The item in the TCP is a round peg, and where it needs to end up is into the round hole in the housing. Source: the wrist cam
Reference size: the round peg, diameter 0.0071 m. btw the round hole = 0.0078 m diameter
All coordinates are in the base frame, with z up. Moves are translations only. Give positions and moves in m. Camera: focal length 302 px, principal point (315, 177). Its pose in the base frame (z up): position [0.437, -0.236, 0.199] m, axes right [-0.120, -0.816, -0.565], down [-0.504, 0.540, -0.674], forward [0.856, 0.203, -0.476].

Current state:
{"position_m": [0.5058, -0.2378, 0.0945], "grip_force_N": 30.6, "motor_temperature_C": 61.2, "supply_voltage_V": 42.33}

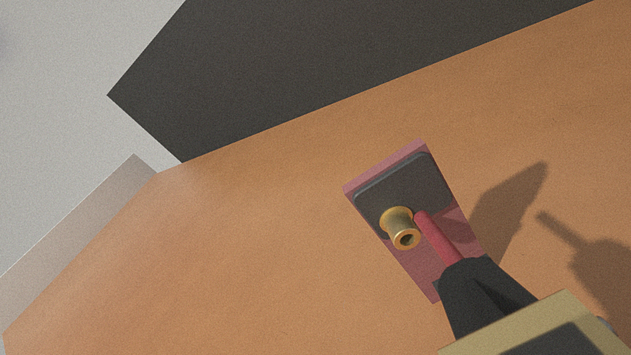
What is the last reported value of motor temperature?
61.2 C
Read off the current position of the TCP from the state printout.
[0.5058, -0.2378, 0.0945]
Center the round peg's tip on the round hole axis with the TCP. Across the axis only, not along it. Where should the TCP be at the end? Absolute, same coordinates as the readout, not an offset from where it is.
[0.5058, -0.2263, 0.0816]
